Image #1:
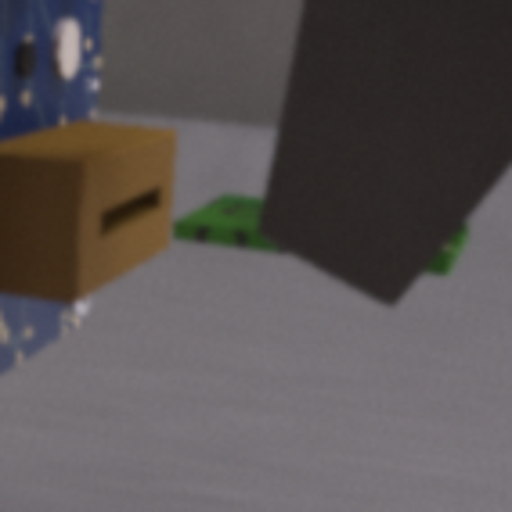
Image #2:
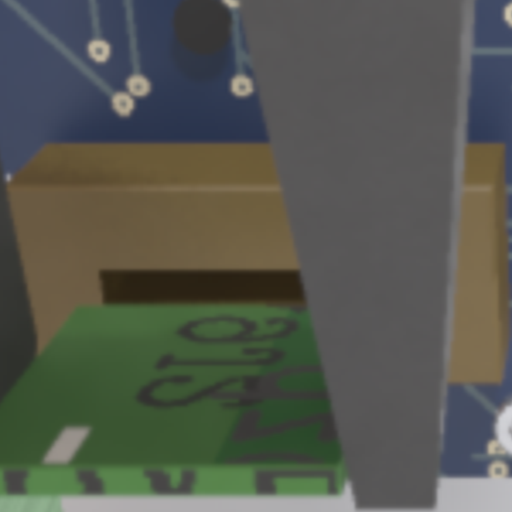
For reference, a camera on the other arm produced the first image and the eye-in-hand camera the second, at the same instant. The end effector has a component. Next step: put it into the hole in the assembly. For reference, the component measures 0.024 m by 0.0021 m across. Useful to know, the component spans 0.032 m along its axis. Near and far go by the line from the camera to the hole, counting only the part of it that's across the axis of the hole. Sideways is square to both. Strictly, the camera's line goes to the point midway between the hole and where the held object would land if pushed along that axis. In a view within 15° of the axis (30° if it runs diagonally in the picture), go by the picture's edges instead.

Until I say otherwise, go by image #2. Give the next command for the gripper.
It's lined up and straight, so slide it straight in.
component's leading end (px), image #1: (199, 215)
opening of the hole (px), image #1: (132, 210)
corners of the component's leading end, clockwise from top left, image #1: (173, 221), (223, 193), (222, 209), (171, 239)
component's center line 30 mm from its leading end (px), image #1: (443, 246)
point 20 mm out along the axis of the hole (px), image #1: (290, 230)
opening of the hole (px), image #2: (257, 289)
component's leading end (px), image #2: (238, 317)
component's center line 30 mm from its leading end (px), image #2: (153, 469)
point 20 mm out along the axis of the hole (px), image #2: (210, 376)
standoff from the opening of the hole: 8.6 mm
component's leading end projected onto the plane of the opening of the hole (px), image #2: (257, 283)
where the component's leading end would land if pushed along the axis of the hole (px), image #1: (132, 206)
